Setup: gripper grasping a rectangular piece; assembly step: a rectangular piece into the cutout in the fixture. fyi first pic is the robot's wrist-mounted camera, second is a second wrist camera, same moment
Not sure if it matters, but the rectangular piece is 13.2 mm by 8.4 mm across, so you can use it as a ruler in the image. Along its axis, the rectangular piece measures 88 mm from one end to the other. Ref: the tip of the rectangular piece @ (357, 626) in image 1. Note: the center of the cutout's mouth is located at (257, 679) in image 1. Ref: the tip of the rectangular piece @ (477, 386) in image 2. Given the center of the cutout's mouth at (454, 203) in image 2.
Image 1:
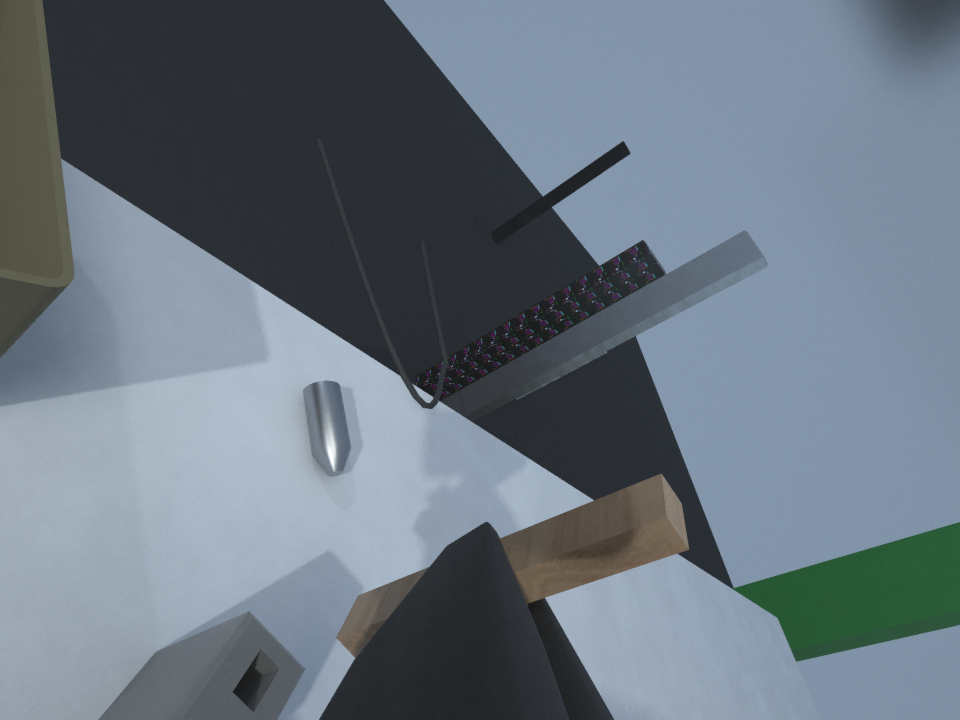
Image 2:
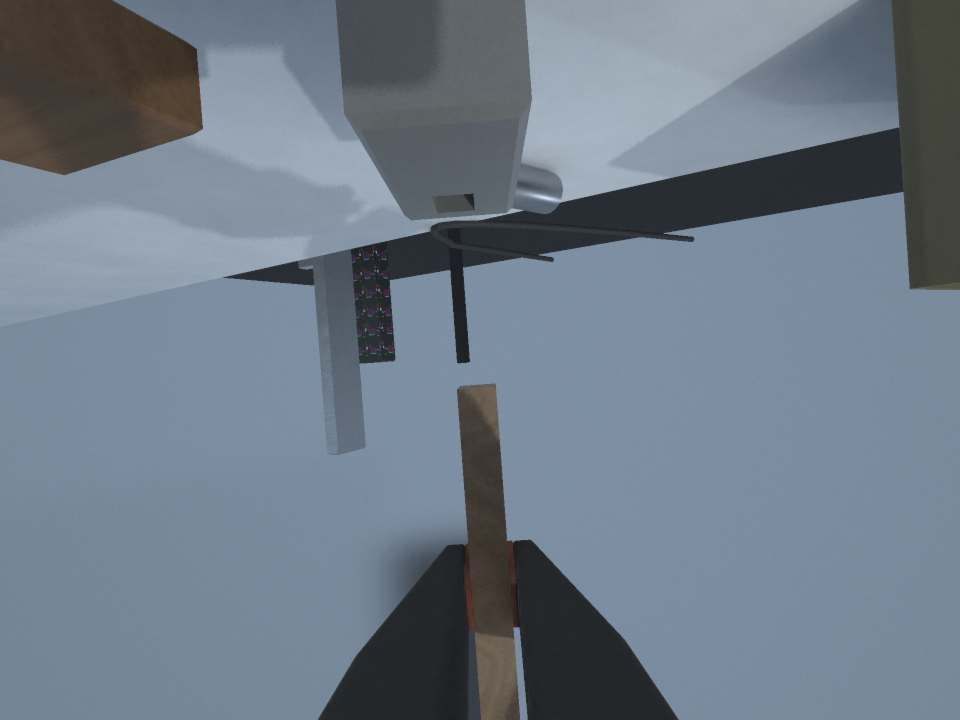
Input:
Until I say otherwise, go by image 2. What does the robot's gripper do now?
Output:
Move the rectangular piece 2 mm left and 4 mm closer to the camera. Then push it straight in.
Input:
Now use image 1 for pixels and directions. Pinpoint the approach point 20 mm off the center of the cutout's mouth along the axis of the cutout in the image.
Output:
(303, 663)
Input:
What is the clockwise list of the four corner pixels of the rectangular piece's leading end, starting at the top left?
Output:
(358, 595), (377, 616), (357, 660), (336, 637)
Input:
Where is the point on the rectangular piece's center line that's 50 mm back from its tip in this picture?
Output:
(513, 569)
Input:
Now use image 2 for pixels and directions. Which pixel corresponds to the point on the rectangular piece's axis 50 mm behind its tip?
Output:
(493, 604)
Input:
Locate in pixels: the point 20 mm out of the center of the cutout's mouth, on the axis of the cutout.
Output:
(461, 295)
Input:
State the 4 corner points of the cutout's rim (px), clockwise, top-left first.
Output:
(431, 196), (473, 193), (474, 210), (437, 213)
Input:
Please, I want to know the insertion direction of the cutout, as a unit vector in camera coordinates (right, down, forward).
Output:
[-0.07, -1.00, -0.01]
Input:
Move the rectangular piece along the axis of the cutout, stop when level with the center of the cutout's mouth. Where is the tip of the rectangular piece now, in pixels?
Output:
(464, 208)
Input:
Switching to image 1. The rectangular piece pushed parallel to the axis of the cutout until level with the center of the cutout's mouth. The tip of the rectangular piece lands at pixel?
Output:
(260, 662)
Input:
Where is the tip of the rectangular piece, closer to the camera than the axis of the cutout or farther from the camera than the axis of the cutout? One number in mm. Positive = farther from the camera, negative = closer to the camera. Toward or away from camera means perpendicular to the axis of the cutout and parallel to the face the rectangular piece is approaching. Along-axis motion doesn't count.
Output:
2
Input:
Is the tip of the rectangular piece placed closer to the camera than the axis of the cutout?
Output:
No
